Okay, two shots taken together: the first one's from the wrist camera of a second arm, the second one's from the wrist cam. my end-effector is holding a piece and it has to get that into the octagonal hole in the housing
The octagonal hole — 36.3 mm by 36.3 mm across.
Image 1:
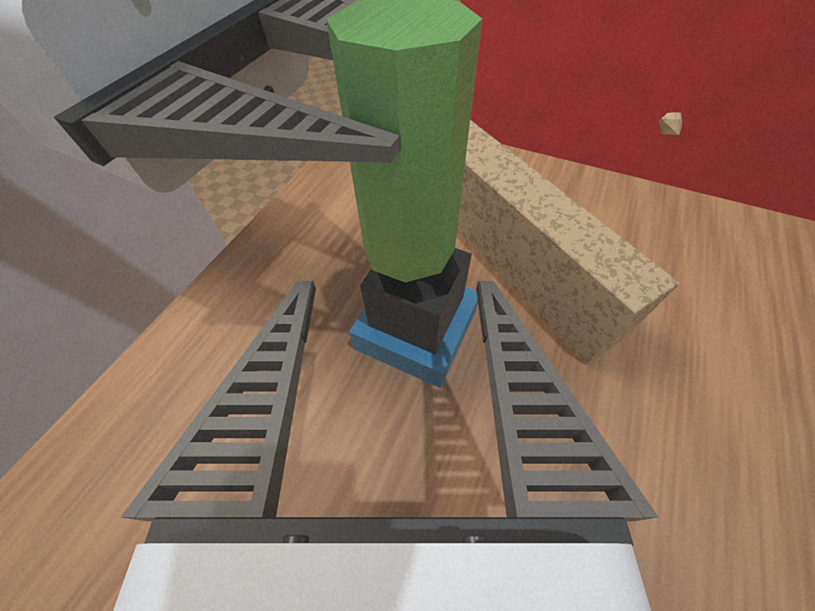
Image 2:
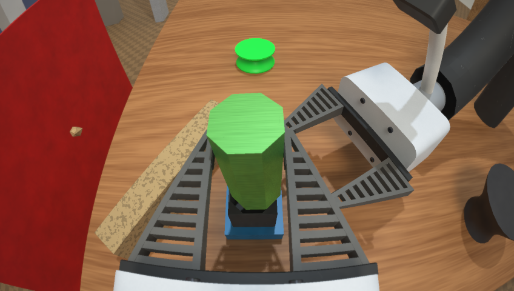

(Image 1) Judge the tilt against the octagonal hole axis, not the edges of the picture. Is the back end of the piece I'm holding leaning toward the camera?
No.
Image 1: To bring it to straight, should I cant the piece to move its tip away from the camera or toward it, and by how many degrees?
Tip away from the camera, 3°
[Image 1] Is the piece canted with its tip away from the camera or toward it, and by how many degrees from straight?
Tip toward the camera, 3°
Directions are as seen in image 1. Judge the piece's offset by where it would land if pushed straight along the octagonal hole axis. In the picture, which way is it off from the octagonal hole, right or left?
left
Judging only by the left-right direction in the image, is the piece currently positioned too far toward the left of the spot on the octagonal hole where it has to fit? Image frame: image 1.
Yes
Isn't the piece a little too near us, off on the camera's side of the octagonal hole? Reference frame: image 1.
Yes
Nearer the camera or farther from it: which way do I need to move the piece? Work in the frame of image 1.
Farther from it.
